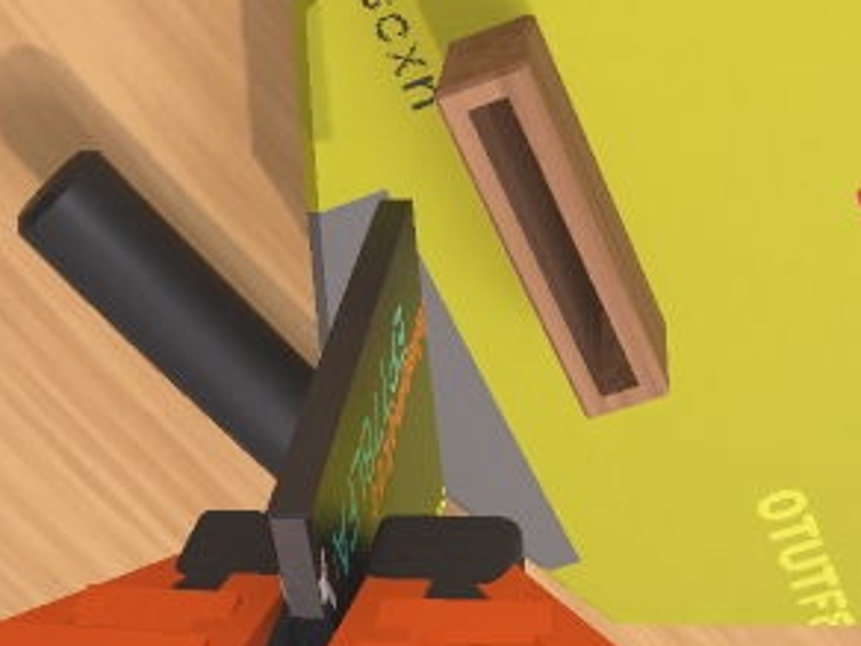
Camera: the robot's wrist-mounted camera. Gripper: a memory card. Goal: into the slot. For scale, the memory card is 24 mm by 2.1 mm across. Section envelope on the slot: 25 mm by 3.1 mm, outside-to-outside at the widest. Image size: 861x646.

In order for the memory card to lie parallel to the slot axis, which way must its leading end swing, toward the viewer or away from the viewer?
toward
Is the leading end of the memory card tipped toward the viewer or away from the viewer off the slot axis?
away
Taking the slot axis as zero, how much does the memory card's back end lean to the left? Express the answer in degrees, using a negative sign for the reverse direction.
1
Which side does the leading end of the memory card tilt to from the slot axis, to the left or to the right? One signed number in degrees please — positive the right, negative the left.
1
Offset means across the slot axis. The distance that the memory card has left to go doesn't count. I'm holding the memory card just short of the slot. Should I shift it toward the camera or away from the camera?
I should shift it toward the camera.
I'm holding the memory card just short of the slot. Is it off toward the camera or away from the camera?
It's off away from the camera.
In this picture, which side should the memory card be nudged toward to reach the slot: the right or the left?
It should be nudged toward the right.
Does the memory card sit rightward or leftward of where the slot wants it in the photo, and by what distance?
Leftward, 8.7 mm
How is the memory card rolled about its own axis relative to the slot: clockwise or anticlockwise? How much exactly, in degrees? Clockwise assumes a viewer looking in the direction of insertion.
clockwise, 19°
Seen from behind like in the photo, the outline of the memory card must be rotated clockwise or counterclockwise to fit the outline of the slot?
counterclockwise
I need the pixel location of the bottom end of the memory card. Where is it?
(414, 360)
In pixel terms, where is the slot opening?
(557, 256)
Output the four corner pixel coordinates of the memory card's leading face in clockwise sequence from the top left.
(380, 197), (412, 197), (446, 502), (417, 502)
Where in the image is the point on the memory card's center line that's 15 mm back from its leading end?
(379, 497)
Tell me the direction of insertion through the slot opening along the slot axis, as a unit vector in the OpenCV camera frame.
[-0.05, -0.53, 0.85]
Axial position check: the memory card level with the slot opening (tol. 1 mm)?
no
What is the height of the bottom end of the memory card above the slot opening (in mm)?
8.1 mm
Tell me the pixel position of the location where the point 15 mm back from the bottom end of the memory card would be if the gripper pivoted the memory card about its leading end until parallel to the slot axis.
(385, 505)
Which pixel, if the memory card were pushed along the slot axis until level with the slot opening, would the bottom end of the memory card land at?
(427, 296)
